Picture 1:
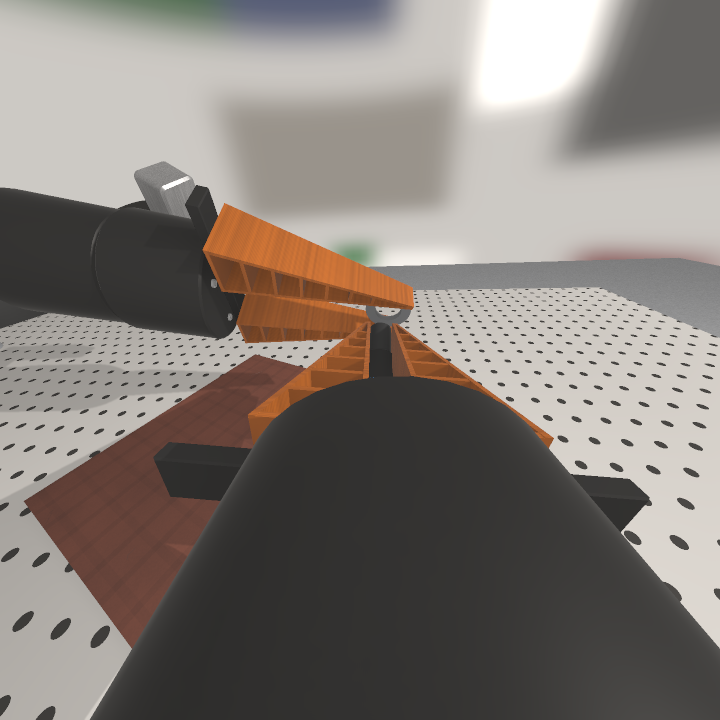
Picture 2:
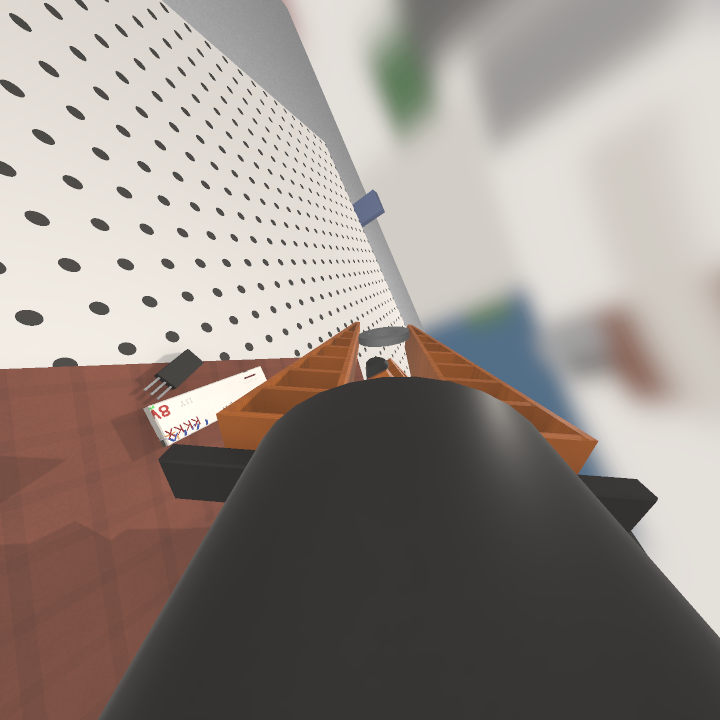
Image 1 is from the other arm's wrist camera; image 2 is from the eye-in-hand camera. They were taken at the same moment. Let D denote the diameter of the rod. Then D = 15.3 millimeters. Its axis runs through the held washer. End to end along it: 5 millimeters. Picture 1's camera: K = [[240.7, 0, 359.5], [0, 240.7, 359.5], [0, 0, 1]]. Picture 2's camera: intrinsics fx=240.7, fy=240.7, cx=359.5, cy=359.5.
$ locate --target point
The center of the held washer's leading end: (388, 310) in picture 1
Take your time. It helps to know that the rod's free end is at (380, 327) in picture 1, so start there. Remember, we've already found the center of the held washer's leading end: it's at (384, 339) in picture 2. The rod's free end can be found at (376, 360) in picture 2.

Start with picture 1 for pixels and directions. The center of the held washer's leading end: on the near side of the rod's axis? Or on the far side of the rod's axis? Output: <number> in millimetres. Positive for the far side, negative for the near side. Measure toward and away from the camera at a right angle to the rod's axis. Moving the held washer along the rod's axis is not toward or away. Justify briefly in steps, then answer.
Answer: Picture 1: leading end at (388, 310), rod at (380, 327)
Picture 2: leading end at (384, 339), rod at (376, 360)
Let g be the gap along the axis, d the offset away from picture 1's camera, and s the offset to the right in picture 1
s ≈ 5.3 mm
In picture 1 it looks 12.6 mm out along the axis: 0.77 g - 0.63 d + 0.01 s = 12.6
In picture 2 it looks 5.0 mm across the axis (right is positive): -0.96 d + 0.27 s = 5.0
Solving: g = 13.3 mm, d = -3.7 mm
=> -3.7

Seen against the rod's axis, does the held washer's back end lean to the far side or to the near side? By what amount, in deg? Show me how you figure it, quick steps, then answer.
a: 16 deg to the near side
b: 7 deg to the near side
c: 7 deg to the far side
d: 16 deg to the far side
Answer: Leading end at (388, 310)
10 mm back along its center line: (388, 301)
If it were straight, that would be at (388, 300)
The difference has a component of 1.1 px to the far side
At about 0.95 px/mm, that's 1.1 / 0.95 = 1.2 mm
Its back end leans asin(1.2 / 10) = 7° that way, so its leading end points to the near side
=> c
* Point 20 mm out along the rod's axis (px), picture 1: (381, 307)
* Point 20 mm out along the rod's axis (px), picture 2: (376, 331)
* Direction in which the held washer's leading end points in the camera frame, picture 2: [0.14, 0.94, 0.32]
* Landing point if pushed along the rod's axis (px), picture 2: (384, 357)
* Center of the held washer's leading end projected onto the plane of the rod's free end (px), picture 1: (387, 324)

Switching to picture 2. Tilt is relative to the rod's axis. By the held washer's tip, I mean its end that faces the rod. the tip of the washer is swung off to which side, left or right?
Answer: right
